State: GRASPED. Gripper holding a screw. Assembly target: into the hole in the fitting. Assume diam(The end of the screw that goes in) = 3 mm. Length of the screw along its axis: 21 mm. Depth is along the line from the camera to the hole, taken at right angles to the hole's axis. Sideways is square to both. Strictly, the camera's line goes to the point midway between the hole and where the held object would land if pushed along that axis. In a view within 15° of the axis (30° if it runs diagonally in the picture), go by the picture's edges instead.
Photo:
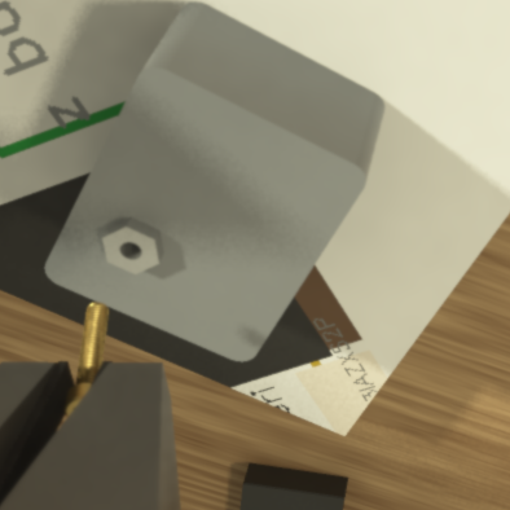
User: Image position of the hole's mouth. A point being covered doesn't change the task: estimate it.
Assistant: [130, 250]
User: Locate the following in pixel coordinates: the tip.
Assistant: [97, 309]
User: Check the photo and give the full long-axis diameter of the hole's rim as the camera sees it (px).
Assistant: 23 px
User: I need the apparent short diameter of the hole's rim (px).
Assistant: 17 px
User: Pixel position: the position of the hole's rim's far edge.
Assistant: [127, 258]
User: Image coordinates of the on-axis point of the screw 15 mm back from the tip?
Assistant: [88, 379]
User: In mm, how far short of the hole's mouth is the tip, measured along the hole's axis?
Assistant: 10.7 mm
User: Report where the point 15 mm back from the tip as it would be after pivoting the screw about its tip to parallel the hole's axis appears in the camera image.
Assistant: [60, 382]
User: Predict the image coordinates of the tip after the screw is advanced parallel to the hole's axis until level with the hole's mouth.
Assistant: [121, 264]
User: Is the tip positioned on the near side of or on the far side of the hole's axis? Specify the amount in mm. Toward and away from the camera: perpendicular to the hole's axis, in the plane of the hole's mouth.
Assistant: Far side, 3.1 mm
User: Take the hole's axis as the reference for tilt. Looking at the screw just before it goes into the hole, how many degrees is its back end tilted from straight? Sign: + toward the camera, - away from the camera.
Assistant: +8°
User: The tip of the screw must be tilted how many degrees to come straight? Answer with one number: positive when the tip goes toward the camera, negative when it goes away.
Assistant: +8°
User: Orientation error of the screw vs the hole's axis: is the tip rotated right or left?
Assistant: Left
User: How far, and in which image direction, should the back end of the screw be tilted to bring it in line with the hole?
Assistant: 11° to the left
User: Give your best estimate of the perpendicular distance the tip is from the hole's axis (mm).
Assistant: 3.1 mm
